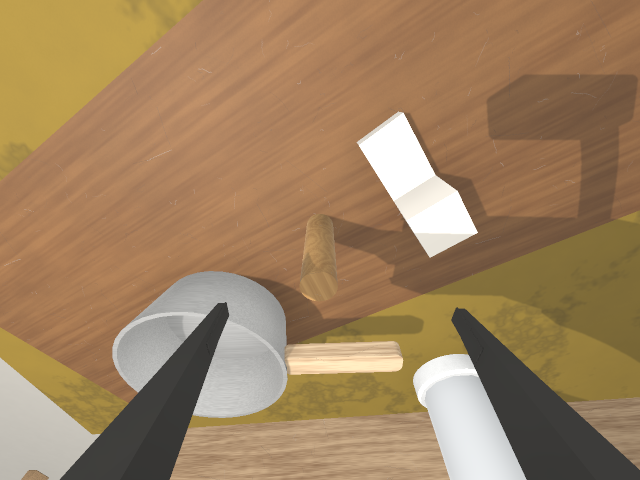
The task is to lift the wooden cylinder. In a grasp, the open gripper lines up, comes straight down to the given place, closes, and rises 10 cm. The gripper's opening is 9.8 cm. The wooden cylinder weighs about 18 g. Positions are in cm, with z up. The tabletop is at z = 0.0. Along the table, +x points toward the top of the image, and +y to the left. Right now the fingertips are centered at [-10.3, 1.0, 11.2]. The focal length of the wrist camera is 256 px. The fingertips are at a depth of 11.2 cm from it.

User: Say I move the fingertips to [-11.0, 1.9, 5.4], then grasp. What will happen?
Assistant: It's held firmly, and lifts cleanly.

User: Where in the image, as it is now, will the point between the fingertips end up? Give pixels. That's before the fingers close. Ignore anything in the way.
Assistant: [321, 253]

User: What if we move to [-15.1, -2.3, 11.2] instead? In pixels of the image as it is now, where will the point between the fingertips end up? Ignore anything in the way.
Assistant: [398, 378]

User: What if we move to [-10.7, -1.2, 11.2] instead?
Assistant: [390, 318]

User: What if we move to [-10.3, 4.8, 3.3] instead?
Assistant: [279, 228]

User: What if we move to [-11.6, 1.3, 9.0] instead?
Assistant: [332, 299]
